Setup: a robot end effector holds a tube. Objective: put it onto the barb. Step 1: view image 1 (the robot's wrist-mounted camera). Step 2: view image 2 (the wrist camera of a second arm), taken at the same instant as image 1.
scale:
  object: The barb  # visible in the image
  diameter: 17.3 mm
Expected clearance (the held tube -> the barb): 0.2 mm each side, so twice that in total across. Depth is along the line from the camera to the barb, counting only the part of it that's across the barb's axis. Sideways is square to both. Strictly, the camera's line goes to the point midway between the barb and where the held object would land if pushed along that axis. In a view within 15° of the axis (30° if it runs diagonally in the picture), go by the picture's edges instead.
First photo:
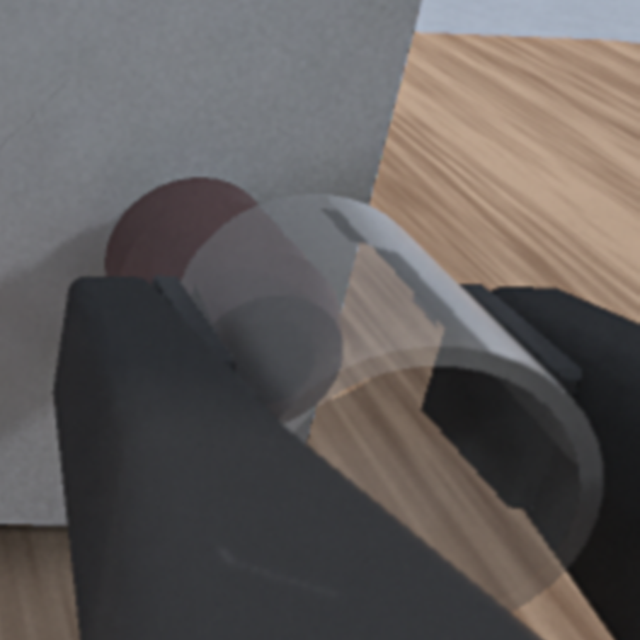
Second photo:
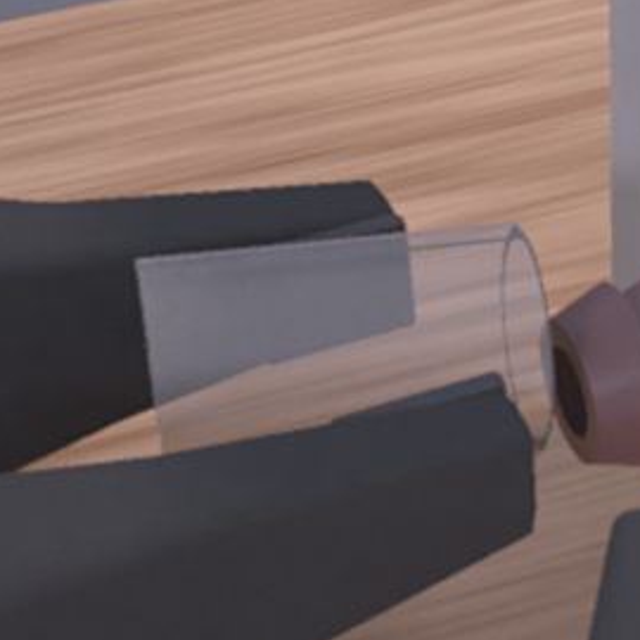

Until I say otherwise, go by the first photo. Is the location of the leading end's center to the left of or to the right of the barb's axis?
right
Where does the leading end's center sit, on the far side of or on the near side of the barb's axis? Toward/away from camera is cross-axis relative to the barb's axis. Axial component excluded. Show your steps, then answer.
The first photo: leading end at (299, 309), barb at (266, 363)
The second photo: leading end at (526, 340), barb at (568, 392)
Let g be the gap along the axis, d the offset away from the first photo's camera, and s the offset to the right in the first photo
s ≈ 4.9 mm
In the first photo it looks -2.3 mm out along the axis: 0.58 g + 0.81 d - 0.03 s = -2.3
In the second photo it looks 2.2 mm out along the axis: 0.96 g - 0.28 s = 2.2
Solving: g = 3.7 mm, d = -5.3 mm
Answer: near side
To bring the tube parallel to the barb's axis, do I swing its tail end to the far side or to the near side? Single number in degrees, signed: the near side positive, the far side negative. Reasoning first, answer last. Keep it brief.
Leading end at (299, 309)
30 mm back along its center line: (410, 483)
If it were straight, that would be at (477, 522)
The difference has a component of 63.0 px to the near side
At about 12.5 px/mm, that's 63.0 / 12.5 = 5.0 mm
Its tail end leans asin(5.0 / 30) = 10° that way, so its leading end points to the far side
Answer: -10
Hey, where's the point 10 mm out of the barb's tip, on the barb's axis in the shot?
(308, 423)
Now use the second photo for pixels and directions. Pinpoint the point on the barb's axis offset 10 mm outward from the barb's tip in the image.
(464, 423)
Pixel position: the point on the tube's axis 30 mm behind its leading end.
(176, 379)
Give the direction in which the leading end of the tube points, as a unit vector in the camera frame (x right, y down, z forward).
[0.97, -0.13, 0.19]
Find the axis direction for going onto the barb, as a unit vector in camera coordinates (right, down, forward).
[0.93, -0.30, 0.23]
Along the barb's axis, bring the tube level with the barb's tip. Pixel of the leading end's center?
(566, 328)
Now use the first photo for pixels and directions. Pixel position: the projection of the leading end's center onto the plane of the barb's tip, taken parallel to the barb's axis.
(283, 290)
